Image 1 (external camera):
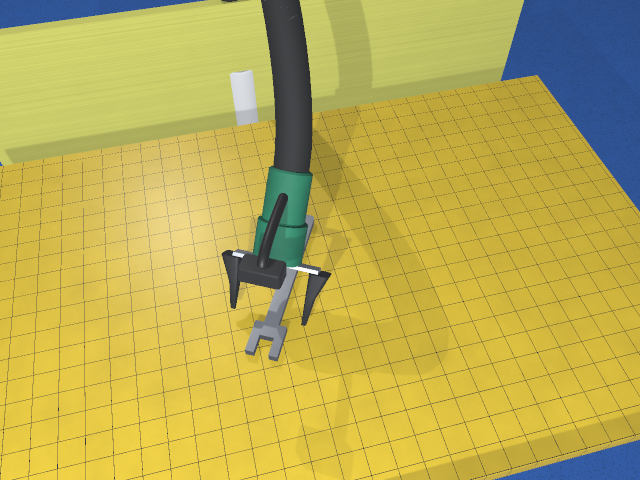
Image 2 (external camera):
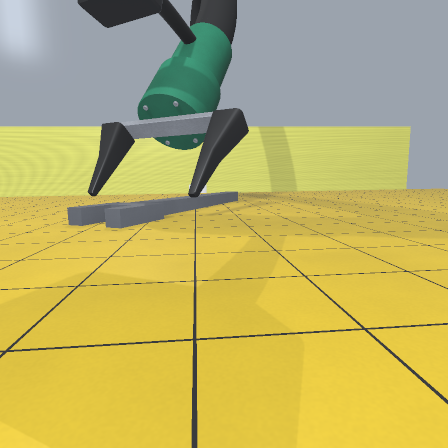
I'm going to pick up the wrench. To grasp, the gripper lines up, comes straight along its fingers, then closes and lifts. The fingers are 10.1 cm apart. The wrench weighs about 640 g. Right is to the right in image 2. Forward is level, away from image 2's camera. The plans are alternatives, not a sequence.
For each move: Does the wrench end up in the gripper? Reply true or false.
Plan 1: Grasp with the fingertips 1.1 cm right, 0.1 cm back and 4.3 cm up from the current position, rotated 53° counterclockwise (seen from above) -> false
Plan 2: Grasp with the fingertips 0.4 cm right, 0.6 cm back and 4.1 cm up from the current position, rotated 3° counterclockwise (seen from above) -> false
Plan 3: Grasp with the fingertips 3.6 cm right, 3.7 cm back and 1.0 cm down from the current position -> false
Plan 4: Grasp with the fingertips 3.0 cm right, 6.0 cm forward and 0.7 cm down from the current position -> true
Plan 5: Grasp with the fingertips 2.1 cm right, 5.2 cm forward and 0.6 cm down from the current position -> true
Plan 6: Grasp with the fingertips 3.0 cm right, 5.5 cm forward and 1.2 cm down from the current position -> true
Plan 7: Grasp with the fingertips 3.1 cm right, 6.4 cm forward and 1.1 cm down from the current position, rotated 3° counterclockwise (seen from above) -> true
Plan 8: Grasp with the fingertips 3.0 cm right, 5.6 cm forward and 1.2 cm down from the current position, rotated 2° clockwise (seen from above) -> true
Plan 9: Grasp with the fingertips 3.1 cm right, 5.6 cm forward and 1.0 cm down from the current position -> true
